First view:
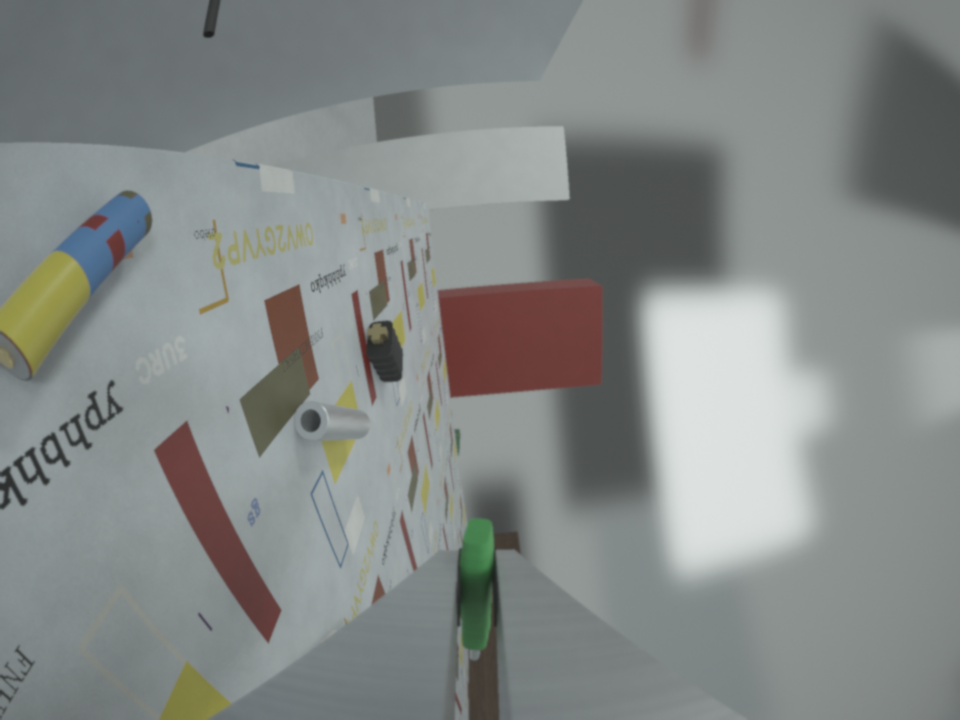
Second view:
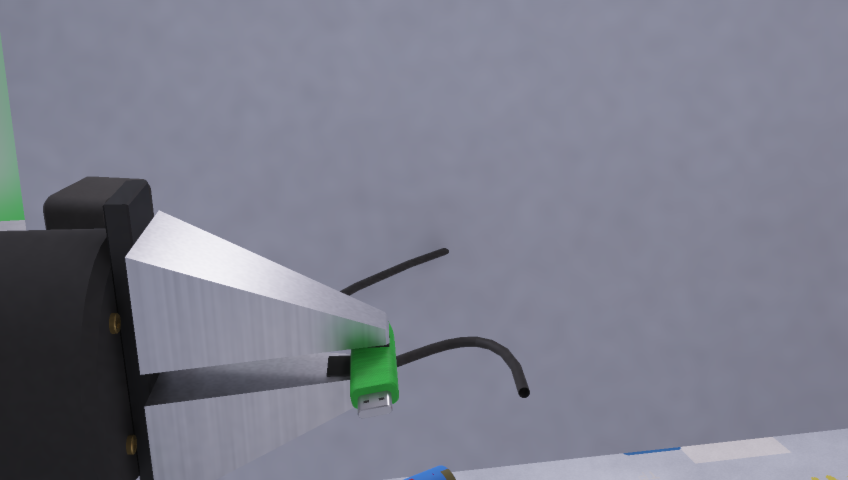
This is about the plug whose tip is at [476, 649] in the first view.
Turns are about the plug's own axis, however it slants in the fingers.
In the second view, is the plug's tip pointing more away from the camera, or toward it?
Toward
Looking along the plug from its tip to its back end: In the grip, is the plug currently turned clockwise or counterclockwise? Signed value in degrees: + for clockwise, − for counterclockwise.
-9
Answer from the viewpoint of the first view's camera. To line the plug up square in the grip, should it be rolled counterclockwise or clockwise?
Counterclockwise
